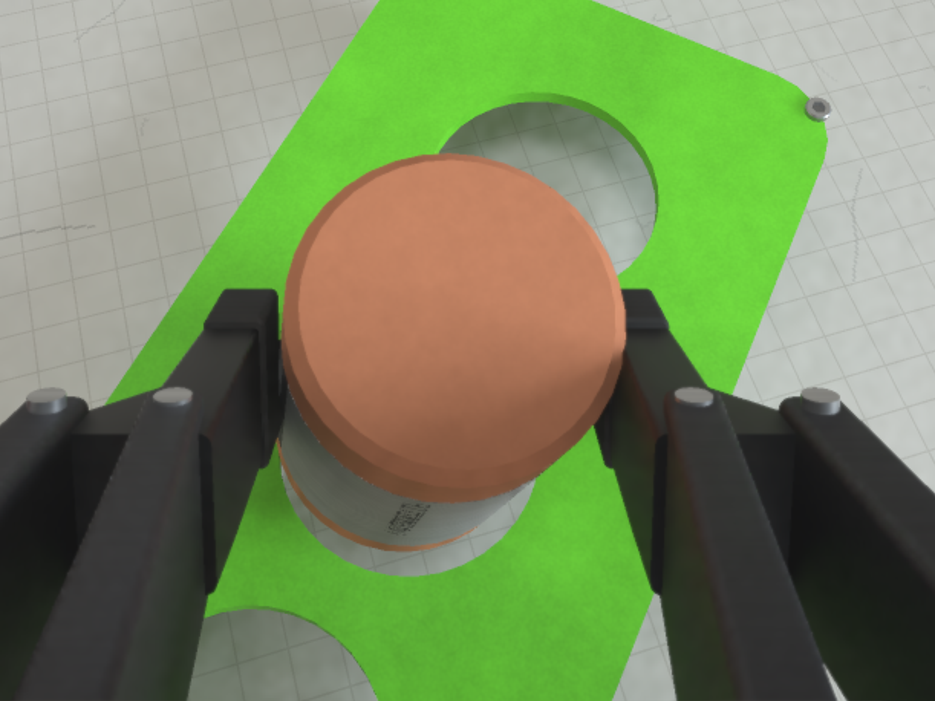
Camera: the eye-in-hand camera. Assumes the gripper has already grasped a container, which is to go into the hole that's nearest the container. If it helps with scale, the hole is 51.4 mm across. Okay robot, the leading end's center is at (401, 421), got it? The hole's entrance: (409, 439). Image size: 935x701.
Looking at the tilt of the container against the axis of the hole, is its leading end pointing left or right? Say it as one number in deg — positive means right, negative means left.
-7
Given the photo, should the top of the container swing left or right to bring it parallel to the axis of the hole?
left
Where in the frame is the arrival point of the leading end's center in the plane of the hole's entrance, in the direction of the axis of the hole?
(402, 433)
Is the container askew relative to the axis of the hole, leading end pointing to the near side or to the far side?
far side
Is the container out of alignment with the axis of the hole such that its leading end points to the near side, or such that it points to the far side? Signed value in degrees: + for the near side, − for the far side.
-6
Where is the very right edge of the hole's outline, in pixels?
(540, 435)
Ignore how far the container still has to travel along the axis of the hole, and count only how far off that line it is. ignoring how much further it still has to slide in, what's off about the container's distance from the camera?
it's too far
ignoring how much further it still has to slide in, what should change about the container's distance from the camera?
make it closer
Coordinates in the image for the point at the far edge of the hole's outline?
(407, 317)
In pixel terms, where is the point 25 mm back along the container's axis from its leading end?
(418, 388)
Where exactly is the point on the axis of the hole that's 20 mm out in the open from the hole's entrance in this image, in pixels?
(409, 406)
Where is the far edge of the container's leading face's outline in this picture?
(401, 310)
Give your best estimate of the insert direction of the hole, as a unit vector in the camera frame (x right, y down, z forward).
[-0.02, 0.52, 0.85]
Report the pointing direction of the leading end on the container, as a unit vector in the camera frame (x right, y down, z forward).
[-0.15, 0.43, 0.89]
